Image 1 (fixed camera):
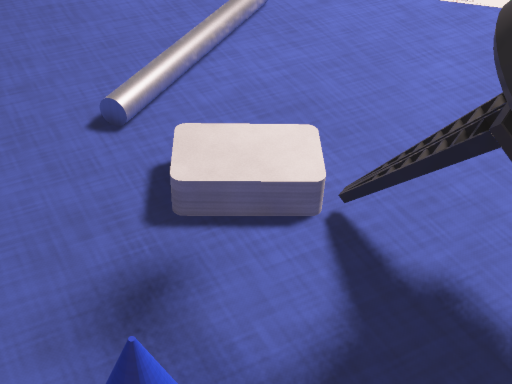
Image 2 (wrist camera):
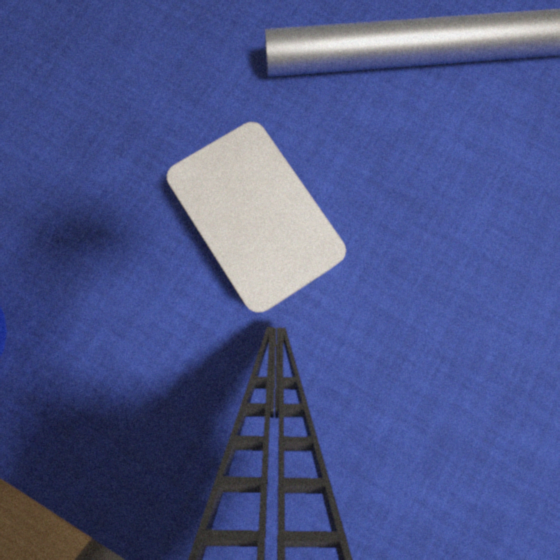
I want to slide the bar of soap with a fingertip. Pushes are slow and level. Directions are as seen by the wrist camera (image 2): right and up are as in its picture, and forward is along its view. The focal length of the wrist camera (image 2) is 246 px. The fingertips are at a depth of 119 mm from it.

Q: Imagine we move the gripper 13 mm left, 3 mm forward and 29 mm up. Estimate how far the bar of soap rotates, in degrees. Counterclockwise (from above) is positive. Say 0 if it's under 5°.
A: -11
